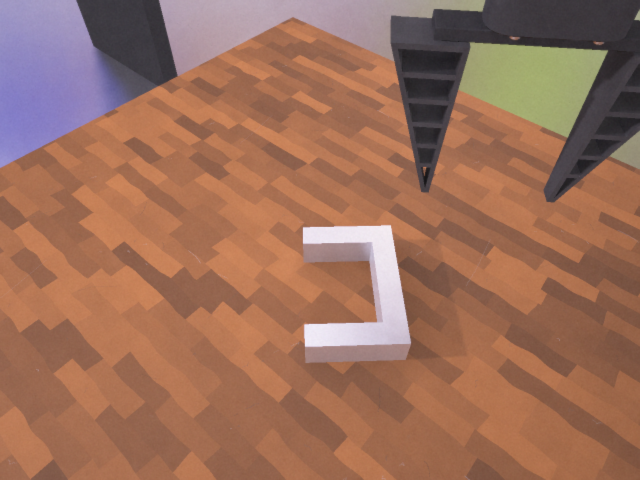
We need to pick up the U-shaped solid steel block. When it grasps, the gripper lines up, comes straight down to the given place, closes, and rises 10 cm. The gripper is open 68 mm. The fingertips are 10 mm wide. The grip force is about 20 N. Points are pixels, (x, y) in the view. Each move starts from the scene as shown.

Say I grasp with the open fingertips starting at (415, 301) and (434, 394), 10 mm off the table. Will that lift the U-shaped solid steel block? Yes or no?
No

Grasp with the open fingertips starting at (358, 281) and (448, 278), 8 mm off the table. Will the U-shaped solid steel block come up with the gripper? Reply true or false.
true

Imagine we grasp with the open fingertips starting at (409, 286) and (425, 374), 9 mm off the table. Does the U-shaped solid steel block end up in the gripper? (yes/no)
no

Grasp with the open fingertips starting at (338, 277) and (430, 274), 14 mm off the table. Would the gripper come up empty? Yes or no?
No

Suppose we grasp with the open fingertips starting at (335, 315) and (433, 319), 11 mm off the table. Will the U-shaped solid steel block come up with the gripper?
Yes.

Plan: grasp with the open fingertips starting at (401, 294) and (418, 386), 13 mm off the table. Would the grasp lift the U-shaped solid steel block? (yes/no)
no
